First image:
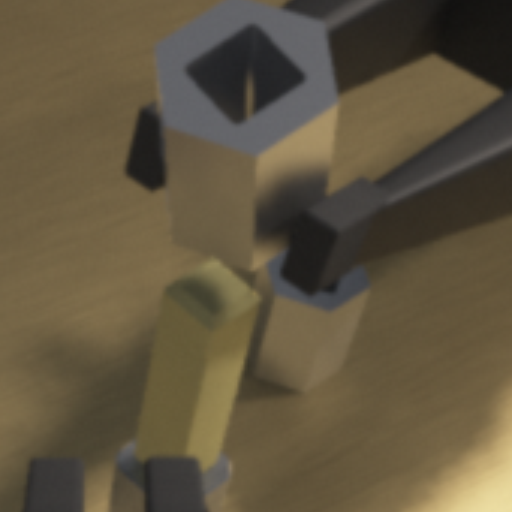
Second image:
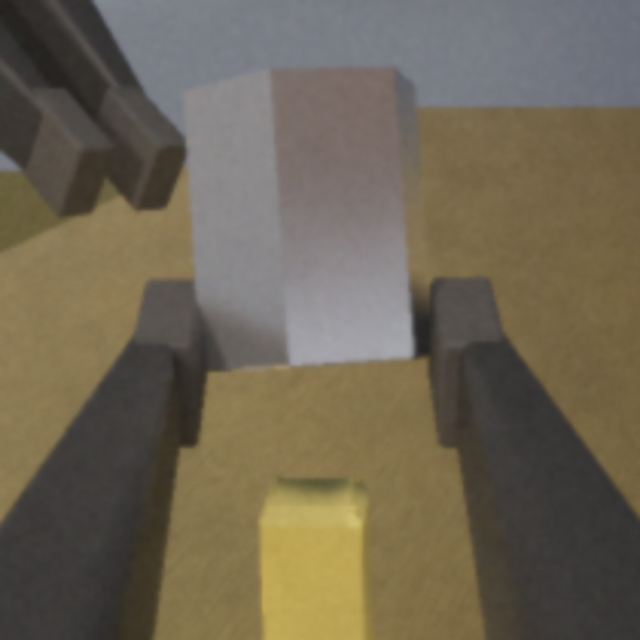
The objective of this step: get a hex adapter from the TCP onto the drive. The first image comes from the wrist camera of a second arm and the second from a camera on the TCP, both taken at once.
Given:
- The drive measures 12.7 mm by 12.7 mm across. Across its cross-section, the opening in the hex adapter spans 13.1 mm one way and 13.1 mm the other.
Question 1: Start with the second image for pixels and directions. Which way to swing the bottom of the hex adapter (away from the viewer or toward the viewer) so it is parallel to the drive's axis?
away
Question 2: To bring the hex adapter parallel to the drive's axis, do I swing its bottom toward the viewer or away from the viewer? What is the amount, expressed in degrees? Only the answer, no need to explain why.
16 deg away
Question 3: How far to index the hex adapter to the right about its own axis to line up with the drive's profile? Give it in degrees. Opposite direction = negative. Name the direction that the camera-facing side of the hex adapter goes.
7
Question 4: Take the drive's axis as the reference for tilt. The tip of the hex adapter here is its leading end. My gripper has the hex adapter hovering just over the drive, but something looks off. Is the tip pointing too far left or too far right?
Too far right.
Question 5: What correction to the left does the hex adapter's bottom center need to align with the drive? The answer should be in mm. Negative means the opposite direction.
1
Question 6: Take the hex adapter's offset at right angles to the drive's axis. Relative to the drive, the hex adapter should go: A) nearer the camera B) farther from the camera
B
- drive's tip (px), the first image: (213, 287)
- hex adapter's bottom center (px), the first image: (241, 198)
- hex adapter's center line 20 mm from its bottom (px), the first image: (243, 126)
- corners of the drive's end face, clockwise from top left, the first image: (171, 283), (213, 256), (256, 290), (213, 319)
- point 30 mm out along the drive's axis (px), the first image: (243, 157)
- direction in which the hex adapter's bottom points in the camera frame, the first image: [0.13, 0.36, 0.92]
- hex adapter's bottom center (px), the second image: (319, 364)
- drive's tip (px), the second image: (314, 491)
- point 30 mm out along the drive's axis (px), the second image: (306, 254)
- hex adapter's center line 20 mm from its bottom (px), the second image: (308, 194)
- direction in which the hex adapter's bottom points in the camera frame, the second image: [0.07, 1.00, -0.03]
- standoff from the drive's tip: 18 mm
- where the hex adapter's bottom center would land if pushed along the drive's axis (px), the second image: (324, 504)
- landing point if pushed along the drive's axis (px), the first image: (224, 271)
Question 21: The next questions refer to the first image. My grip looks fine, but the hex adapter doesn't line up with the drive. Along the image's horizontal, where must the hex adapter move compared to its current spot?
To the left of it.
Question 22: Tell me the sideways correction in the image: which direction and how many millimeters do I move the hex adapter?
Left, 1 mm
